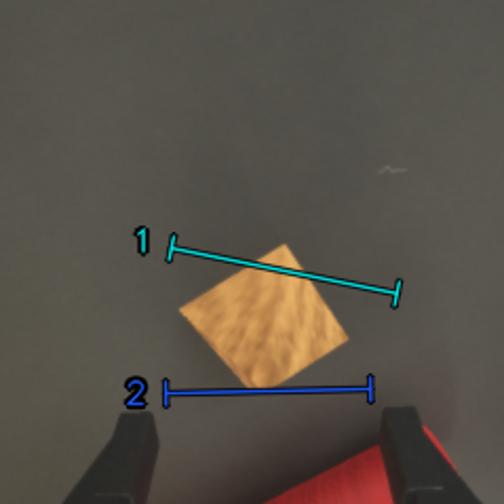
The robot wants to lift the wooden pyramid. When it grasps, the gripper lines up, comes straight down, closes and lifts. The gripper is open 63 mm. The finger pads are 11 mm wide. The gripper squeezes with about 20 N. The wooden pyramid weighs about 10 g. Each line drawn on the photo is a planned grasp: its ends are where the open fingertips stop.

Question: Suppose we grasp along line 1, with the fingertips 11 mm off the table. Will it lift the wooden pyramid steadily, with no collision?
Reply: No
